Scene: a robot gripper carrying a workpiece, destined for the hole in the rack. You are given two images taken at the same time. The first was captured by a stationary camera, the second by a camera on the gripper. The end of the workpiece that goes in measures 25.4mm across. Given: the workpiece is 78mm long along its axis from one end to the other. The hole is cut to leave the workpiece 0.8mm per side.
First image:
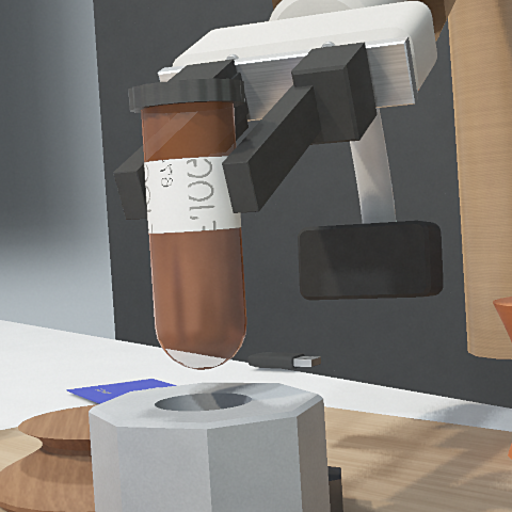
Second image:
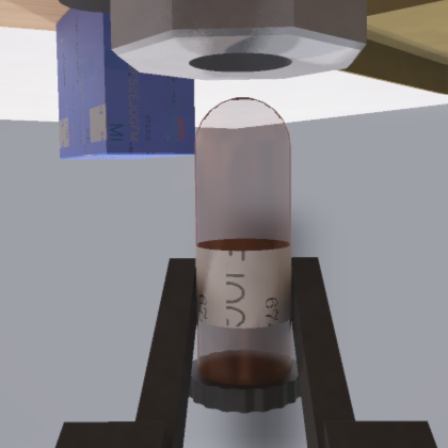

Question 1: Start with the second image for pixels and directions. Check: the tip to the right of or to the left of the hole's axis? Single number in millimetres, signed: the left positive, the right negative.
0
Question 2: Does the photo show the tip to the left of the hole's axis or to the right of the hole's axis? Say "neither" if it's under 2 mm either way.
neither
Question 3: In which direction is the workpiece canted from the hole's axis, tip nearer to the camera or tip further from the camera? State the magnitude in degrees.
0°
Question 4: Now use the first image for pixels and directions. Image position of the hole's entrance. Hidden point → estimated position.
[203, 401]
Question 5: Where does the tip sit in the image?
[203, 368]
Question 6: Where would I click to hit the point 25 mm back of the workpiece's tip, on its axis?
[198, 278]
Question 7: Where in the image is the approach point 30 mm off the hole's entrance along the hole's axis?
[196, 293]
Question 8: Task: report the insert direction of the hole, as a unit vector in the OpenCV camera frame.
[0.06, 1.00, 0.04]
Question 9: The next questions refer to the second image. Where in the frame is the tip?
[242, 98]
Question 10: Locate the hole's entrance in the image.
[240, 63]
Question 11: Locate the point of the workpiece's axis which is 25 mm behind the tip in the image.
[243, 194]
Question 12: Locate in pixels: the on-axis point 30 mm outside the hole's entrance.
[241, 178]
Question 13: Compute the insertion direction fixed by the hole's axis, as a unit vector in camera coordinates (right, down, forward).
[-0.01, -1.00, -0.08]
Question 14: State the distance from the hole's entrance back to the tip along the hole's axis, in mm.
9
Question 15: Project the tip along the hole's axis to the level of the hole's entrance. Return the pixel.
[242, 62]
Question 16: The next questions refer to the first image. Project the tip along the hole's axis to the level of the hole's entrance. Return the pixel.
[205, 401]
